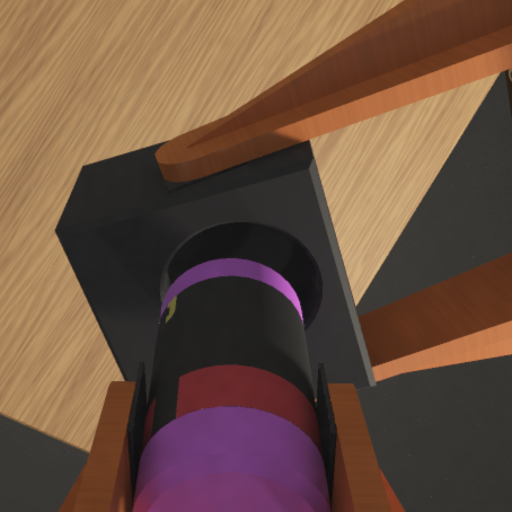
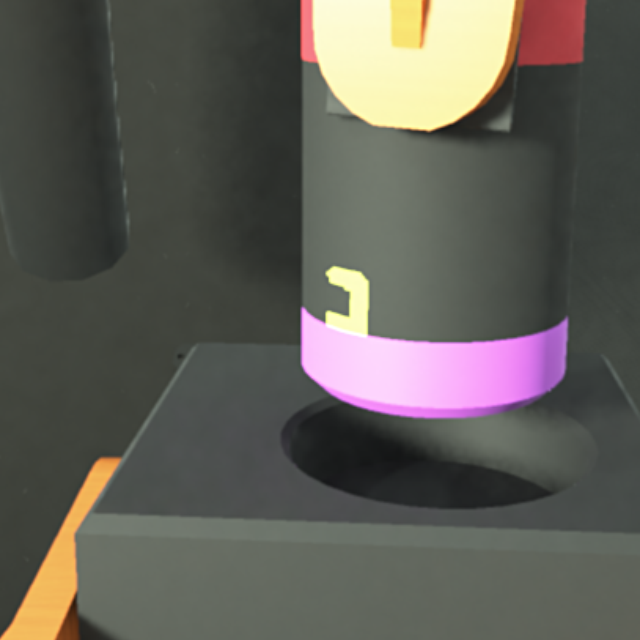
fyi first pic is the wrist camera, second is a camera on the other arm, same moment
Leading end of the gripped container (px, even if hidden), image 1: (230, 314)
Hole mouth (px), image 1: (240, 292)
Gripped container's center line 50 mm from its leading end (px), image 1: (231, 472)
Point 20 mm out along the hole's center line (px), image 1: (242, 341)
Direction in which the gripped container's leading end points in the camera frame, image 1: [0.05, -0.47, 0.88]
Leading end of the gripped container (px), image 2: (431, 375)
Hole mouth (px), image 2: (436, 437)
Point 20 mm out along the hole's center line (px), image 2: (441, 285)
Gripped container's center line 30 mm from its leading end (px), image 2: (437, 143)
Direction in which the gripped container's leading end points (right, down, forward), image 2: [0.00, 0.98, 0.21]
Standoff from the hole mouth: 7.3 mm
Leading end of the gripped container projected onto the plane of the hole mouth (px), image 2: (430, 428)
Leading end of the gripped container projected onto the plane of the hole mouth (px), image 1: (230, 297)

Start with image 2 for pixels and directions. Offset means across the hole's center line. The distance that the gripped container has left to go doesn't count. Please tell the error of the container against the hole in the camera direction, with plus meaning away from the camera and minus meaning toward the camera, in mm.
+2.8 mm
